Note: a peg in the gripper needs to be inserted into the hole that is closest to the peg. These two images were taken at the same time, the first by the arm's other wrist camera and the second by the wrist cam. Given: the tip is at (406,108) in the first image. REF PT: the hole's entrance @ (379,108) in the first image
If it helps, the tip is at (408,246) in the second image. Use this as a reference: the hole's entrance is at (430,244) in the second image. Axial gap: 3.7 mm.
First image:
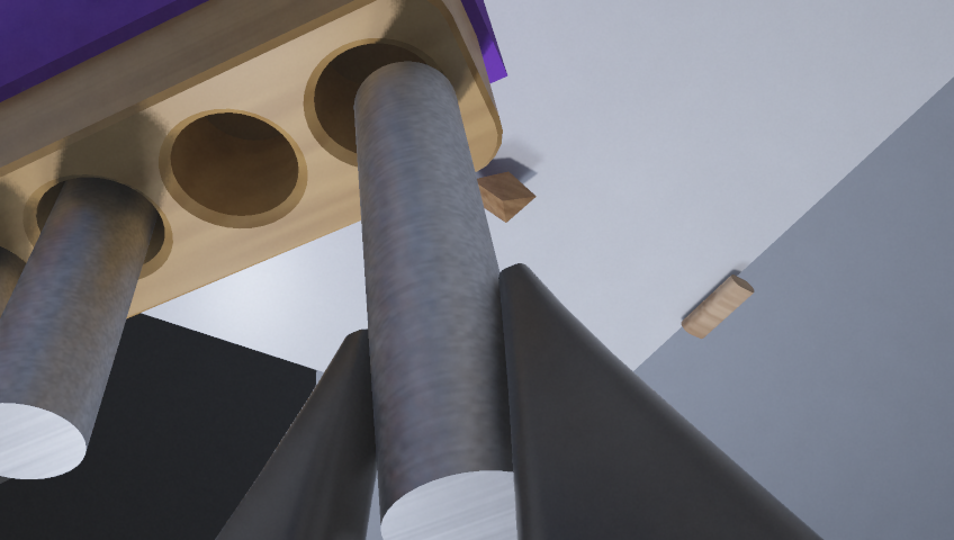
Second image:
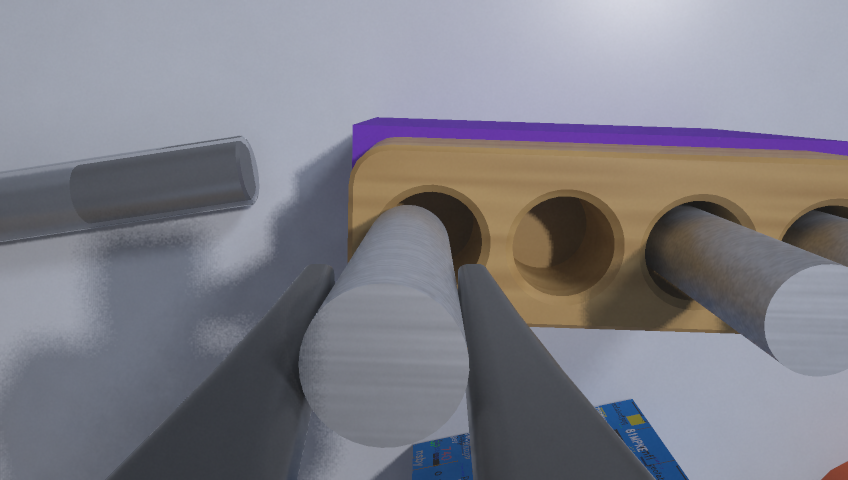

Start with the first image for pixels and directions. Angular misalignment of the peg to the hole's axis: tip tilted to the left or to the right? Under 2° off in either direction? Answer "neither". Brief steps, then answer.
Tip at (406,108)
50 mm back along its center line: (440,332)
If it were straight, that would be at (429,323)
The difference has a component of 10.9 px to the right
At about 8.48 px/mm, that's 10.9 / 8.48 = 1.3 mm
Its rear end leans asin(1.3 / 50) = 1° that way, so its tip points to the left
So: neither

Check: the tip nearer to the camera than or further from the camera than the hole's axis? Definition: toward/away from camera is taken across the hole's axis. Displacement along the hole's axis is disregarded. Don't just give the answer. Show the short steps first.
Tip at (406,108), hole at (379,108)
Gap along the axis ≈ 3.7 mm
Pushed straight in, it lands at (404,97)
Its miss has a component of 8.9 px nearer to the camera
Scale that way ≈ 5.27 px/mm
Offset = 8.9 / 5.27 = 1.7 mm
So: Nearer
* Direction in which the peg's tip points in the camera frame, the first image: [-0.15, -0.67, 0.72]
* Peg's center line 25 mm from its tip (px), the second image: (403,269)
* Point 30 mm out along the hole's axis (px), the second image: (432,279)
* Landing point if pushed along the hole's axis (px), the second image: (408,242)

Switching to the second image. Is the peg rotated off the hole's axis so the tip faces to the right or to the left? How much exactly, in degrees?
1° right

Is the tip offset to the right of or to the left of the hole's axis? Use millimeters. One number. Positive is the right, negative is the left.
-4.8

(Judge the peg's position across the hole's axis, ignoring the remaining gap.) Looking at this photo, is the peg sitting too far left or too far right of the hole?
It's sitting too far left.
